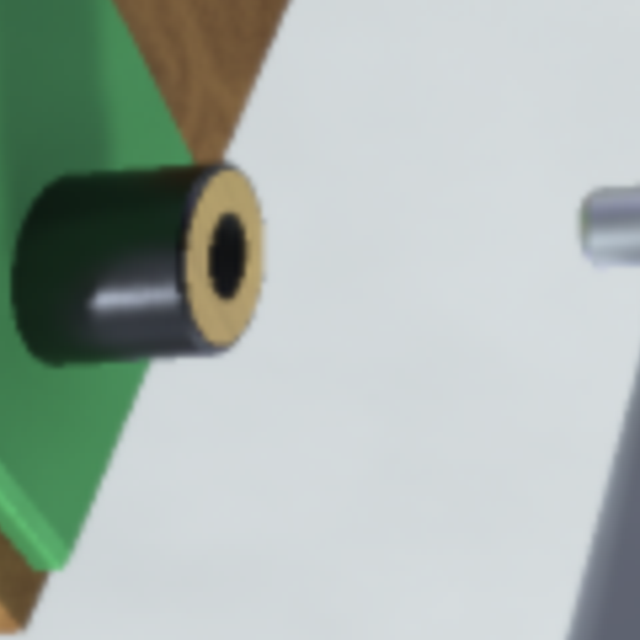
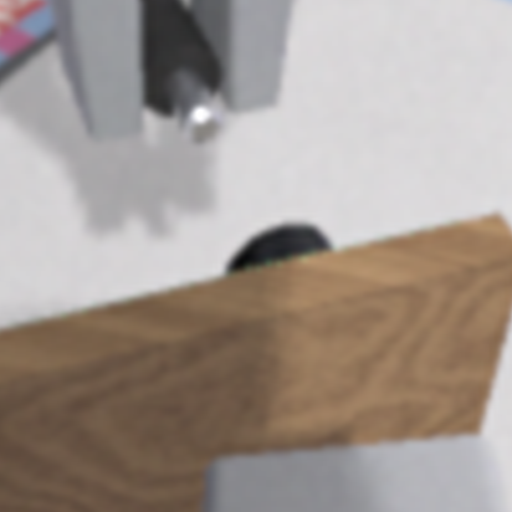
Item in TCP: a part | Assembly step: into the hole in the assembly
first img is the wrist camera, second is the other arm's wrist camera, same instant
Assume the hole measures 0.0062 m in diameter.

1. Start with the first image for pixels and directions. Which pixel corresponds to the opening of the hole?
[227, 256]

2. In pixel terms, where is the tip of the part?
[584, 229]

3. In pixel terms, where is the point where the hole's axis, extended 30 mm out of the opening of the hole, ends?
[637, 225]

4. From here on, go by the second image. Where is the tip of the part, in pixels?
[206, 129]

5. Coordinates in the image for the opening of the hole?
[277, 264]

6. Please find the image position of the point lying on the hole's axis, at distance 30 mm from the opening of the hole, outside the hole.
[196, 112]

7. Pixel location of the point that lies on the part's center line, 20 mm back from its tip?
[161, 46]

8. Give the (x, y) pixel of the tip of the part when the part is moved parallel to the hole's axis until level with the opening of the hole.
[277, 264]

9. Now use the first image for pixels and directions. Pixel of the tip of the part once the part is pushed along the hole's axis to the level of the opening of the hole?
[227, 256]

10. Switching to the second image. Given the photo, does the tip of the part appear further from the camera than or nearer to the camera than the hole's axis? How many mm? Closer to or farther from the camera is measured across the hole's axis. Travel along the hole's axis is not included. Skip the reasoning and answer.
0.0 mm
